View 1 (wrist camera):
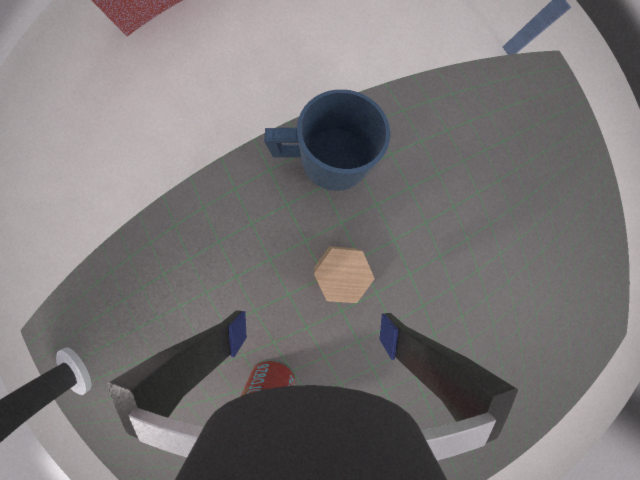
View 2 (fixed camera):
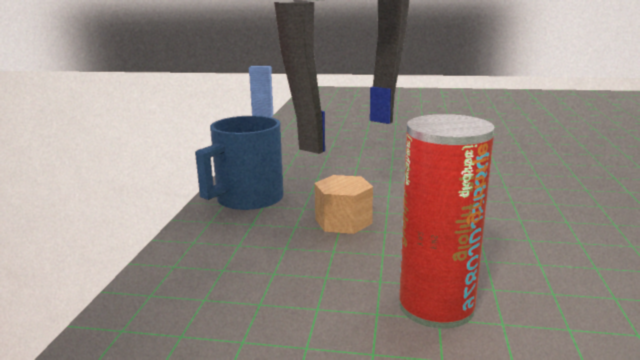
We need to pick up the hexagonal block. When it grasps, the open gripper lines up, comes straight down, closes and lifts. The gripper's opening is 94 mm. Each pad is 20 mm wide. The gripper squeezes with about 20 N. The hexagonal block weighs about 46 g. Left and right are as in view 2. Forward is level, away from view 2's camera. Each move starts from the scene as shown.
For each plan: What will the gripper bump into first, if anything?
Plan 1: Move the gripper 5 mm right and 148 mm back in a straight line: The can
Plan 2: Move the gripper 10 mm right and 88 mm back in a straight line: Nothing
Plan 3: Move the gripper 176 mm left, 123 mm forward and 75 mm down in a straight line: The mug
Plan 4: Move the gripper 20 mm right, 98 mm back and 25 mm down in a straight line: Nothing
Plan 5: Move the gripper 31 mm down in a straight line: Nothing
